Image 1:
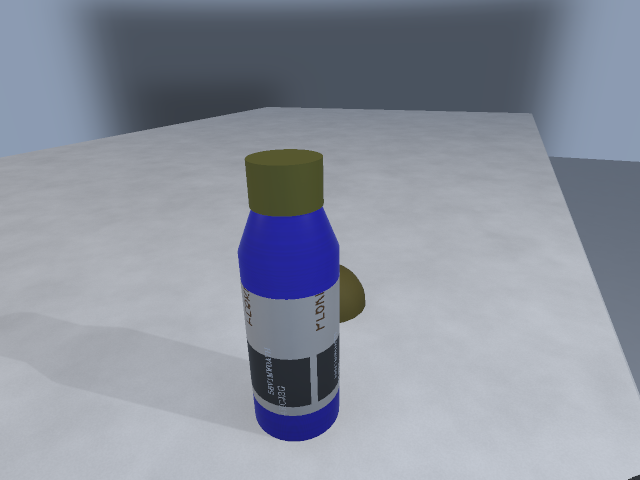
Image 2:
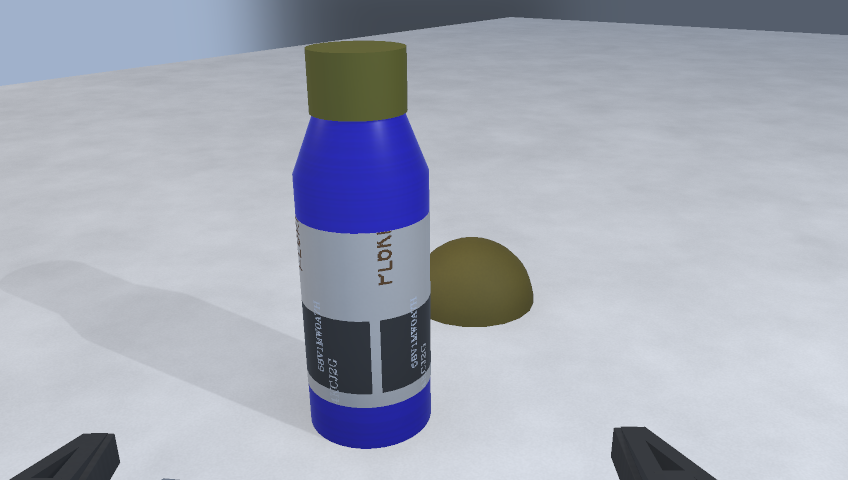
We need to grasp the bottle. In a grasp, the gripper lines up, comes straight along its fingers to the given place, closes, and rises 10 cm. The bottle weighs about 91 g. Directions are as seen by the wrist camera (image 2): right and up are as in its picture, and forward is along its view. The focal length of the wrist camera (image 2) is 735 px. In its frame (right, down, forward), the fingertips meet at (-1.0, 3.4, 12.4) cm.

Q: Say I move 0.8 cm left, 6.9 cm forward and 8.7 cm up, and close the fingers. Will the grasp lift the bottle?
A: No.

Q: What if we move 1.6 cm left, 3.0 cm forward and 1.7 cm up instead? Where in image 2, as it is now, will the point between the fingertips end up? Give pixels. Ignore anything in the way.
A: (301, 322)

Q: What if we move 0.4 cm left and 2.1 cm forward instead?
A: (354, 414)

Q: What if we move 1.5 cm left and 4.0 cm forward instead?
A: (310, 392)
